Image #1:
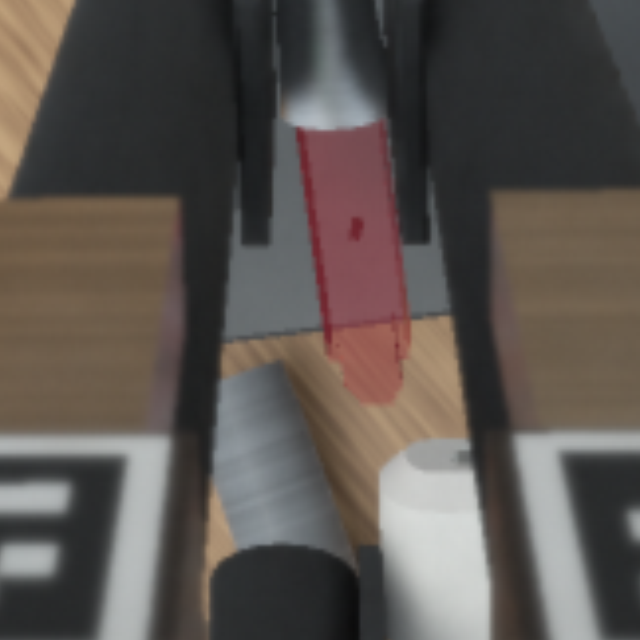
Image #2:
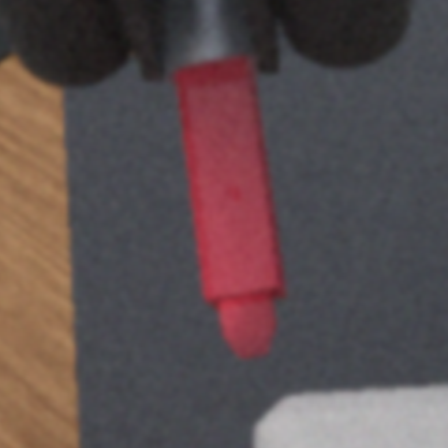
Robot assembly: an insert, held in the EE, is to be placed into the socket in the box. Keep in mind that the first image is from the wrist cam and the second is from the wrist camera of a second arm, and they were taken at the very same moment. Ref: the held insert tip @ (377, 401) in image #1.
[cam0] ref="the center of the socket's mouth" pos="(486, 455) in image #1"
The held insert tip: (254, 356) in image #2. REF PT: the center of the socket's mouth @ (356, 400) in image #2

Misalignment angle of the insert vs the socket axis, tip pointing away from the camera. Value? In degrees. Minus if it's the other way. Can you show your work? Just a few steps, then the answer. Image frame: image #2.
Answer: Tip at (254, 356)
30 mm back along its center line: (213, 55)
If it were straight, that would be at (245, 65)
The difference has a component of 14.4 px toward the camera
At about 4.61 px/mm, that's 14.4 / 4.61 = 3.1 mm
Its rear end leans asin(3.1 / 30) = 6° that way, so its tip points away from the camera
Answer: 6

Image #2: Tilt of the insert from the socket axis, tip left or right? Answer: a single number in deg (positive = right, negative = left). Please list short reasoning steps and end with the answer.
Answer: Tip at (254, 356)
30 mm back along its center line: (213, 55)
If it were straight, that would be at (245, 65)
The difference has a component of 30.9 px left
At about 10.25 px/mm, that's 30.9 / 10.25 = 3.0 mm
Its rear end leans asin(3.0 / 30) = 6° that way, so its tip points right
Answer: 6

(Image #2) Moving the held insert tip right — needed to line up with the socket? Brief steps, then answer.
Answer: Tip at (254, 356), socket at (356, 400)
Gap along the axis ≈ 5.0 mm
Pushed straight in, it lands at (255, 407)
Its miss has a component of 101.1 px left
Scale that way ≈ 10.88 px/mm
Offset = 101.1 / 10.88 = 9.3 mm
Answer: yes
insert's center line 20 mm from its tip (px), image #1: (350, 196)
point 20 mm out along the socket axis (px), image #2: (346, 199)
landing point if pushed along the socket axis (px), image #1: (378, 454)
